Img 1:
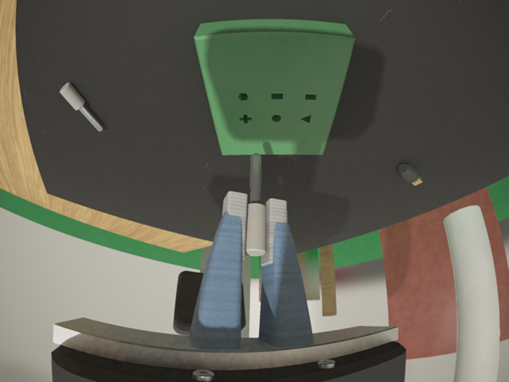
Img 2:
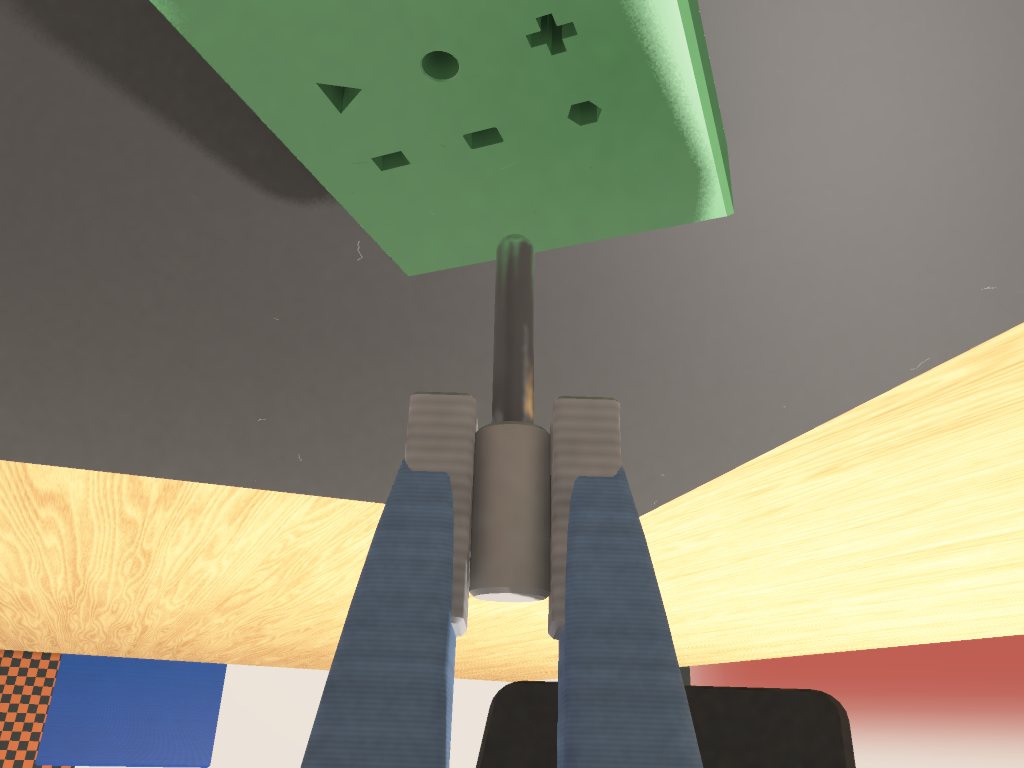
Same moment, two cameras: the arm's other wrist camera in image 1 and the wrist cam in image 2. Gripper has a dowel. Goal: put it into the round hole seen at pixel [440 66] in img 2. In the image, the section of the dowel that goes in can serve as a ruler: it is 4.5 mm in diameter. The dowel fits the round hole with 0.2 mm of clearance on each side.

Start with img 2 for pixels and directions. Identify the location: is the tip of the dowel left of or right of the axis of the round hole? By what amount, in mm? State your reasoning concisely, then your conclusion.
Tip at x=515, y=237, round hole at x=440, y=66
Gap along the axis ≈ 25.7 mm
Pushed straight in, it lands at x=520, y=73
Its miss has a component of 80.8 px right
Scale that way ≈ 7.64 px/mm
Offset = 80.8 / 7.64 = 10.6 mm
Answer: 10.6 mm right
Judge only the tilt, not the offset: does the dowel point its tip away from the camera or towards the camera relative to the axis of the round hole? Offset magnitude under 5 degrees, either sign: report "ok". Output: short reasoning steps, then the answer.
Tip at x=515, y=237
30 mm back along its center line: x=511, y=484
If it were straight, that would be at x=507, y=481
The difference has a component of 2.8 px away from the camera
At about 2.91 px/mm, that's 2.8 / 2.91 = 1.0 mm
Its rear end leans asin(1.0 / 30) = 2° that way, so its tip points towards the camera
Answer: ok
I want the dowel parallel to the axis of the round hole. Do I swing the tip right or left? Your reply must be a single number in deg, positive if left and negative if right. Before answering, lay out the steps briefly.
Tip at x=515, y=237
30 mm back along its center line: x=511, y=484
If it were straight, that would be at x=507, y=481
The difference has a component of 5.2 px right
At about 9.66 px/mm, that's 5.2 / 9.66 = 0.5 mm
Its rear end leans asin(0.5 / 30) = 1° that way, so its tip points left
Answer: -1
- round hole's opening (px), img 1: x=276, y=118
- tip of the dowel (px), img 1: x=256, y=154
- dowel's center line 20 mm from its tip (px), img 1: x=255, y=196
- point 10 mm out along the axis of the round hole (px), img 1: x=277, y=133
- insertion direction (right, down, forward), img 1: [0.02, -0.88, 0.47]
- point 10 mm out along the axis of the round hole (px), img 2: x=435, y=126
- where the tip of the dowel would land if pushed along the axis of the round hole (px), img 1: x=256, y=112
